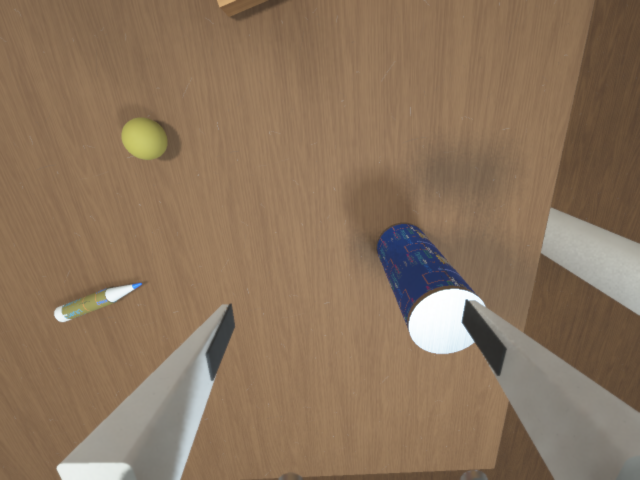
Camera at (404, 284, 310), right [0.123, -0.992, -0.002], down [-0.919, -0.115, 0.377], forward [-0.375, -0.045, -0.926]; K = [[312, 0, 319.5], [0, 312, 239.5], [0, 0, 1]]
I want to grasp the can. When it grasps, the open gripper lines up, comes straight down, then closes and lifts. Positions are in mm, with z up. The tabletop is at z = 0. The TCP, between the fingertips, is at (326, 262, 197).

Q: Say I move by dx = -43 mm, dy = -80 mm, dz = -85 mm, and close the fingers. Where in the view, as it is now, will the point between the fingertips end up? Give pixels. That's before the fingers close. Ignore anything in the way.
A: (436, 304)

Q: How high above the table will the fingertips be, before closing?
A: 112 mm

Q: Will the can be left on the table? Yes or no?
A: No

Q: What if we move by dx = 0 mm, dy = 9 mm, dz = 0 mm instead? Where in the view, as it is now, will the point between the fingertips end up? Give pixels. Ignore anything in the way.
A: (328, 310)

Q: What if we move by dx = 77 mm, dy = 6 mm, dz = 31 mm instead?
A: (381, 125)

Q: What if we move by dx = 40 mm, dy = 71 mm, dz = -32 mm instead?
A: (207, 186)
